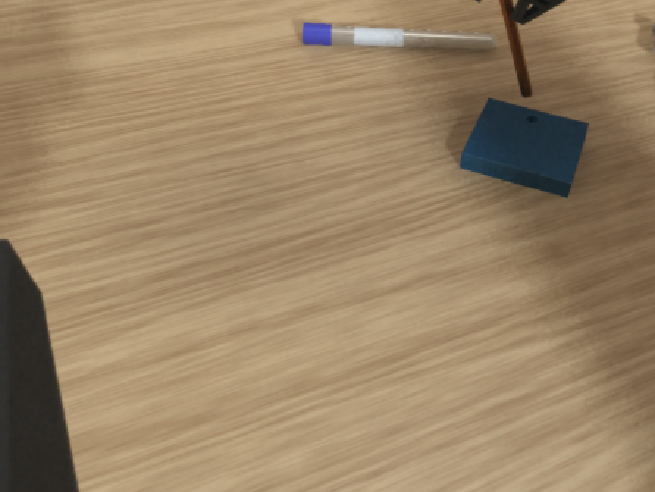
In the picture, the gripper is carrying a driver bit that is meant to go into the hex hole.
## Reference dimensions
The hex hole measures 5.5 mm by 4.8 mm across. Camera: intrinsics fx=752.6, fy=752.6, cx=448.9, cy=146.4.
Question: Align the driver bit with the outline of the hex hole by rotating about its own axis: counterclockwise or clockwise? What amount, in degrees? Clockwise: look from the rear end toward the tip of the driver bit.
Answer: Can't tell exactly from this view: probably between 18° clockwise and 32° counterclockwise. I'd look again from closer, or from another side.
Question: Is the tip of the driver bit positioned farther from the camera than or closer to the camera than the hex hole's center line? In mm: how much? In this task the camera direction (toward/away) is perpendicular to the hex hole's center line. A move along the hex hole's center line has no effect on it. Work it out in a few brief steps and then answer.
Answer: Tip at (527, 95), hex hole at (532, 119)
Gap along the axis ≈ 11.3 mm
Pushed straight in, it lands at (523, 115)
Its miss has a component of 2.0 px farther from the camera
Scale that way ≈ 1.38 px/mm
Offset = 2.0 / 1.38 = 1.4 mm
Answer: 1.4 mm farther
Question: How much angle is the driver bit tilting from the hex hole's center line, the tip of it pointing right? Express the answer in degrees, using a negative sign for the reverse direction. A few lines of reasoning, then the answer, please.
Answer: Tip at (527, 95)
30 mm back along its center line: (513, 36)
If it were straight, that would be at (538, 35)
The difference has a component of 24.3 px left
At about 2.49 px/mm, that's 24.3 / 2.49 = 9.8 mm
Its rear end leans asin(9.8 / 30) = 19° that way, so its tip points right
Answer: 19
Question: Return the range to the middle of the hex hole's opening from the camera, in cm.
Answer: 33.0 cm
